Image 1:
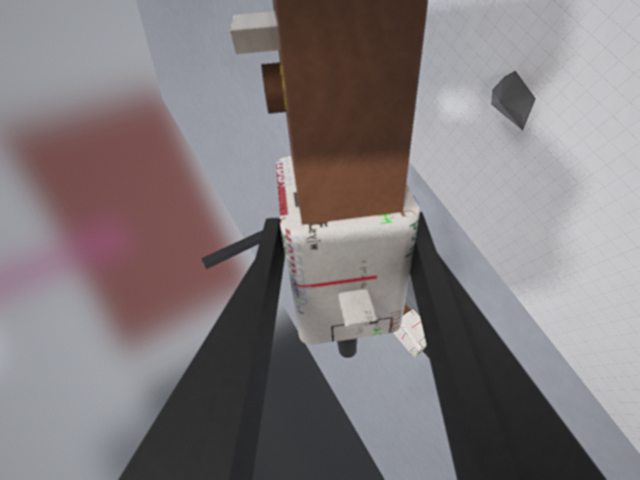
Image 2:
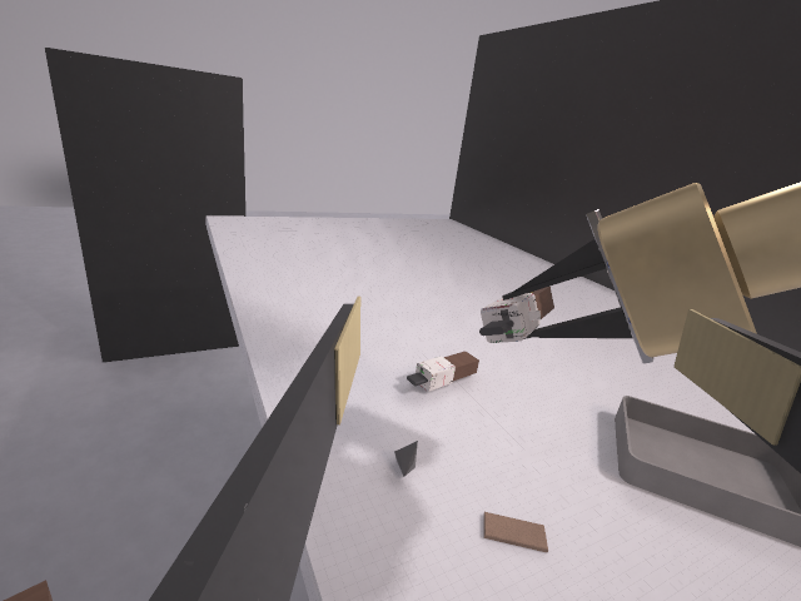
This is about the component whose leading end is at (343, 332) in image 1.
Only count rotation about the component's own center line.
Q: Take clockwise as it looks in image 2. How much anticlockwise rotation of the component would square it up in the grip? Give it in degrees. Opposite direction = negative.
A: 9
